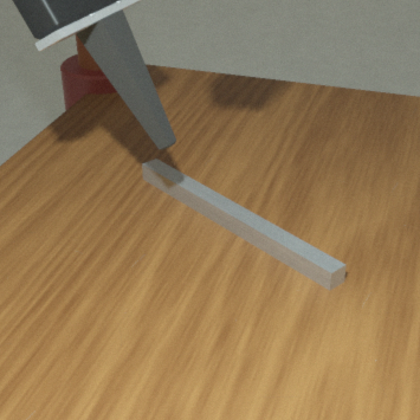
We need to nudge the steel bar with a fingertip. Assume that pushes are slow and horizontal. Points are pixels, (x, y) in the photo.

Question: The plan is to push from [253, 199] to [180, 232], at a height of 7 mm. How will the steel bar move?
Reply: It slides, and turns counterclockwise by about 30° (seen from above).
